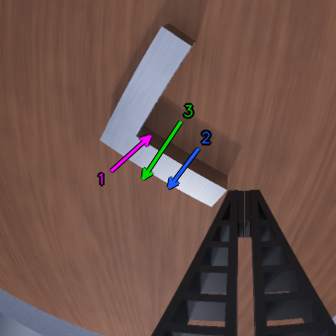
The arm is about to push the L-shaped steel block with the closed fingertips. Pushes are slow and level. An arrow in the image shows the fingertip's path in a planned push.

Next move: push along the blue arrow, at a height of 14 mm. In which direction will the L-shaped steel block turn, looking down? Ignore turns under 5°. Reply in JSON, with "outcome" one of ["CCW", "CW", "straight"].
{"outcome": "CW"}
